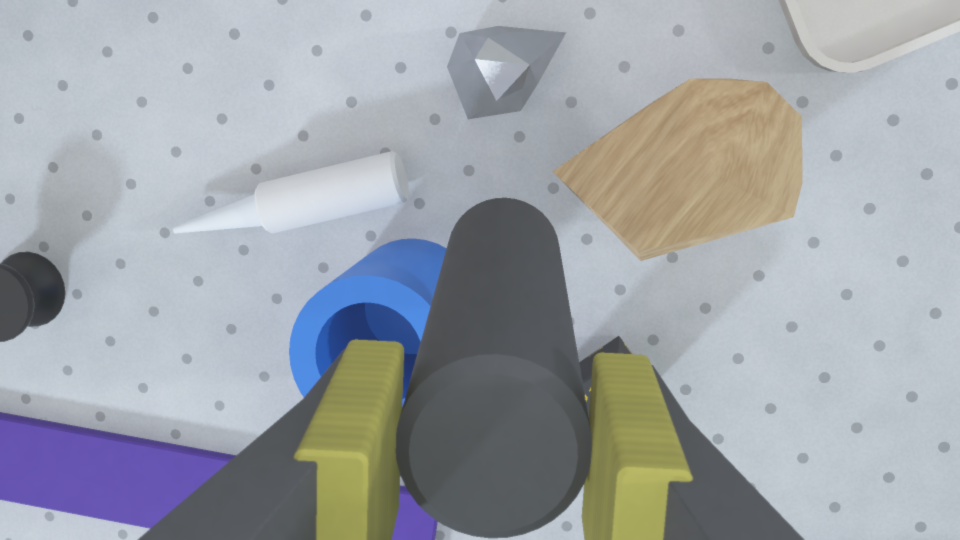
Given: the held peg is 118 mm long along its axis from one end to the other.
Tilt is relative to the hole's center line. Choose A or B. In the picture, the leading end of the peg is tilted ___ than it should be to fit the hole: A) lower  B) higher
B
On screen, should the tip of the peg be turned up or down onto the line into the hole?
down
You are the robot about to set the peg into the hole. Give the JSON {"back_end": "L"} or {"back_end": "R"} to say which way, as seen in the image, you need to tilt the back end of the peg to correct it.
{"back_end": "L"}
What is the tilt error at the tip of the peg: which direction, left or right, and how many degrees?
Left, 5°
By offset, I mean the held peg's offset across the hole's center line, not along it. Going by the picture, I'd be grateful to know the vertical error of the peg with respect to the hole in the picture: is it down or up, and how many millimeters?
Up, 27 mm
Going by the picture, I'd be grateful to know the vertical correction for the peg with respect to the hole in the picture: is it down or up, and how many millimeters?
Down, 27 mm
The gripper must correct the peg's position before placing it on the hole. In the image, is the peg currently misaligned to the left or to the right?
To the right
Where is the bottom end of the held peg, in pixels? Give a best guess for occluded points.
(503, 251)
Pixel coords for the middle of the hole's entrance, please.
(368, 356)
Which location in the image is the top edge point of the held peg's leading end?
(503, 204)
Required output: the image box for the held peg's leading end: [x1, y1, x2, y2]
[456, 204, 550, 296]
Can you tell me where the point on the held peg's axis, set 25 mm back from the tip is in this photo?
(502, 277)
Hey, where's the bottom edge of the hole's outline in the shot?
(369, 409)
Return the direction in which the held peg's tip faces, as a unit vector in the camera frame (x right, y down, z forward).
[0.03, -0.24, 0.97]
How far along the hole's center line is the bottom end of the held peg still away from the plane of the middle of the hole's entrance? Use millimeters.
3 mm
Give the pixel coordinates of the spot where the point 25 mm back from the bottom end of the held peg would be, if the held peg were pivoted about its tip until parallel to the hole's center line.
(491, 270)
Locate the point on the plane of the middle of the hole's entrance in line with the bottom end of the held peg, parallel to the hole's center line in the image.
(504, 249)
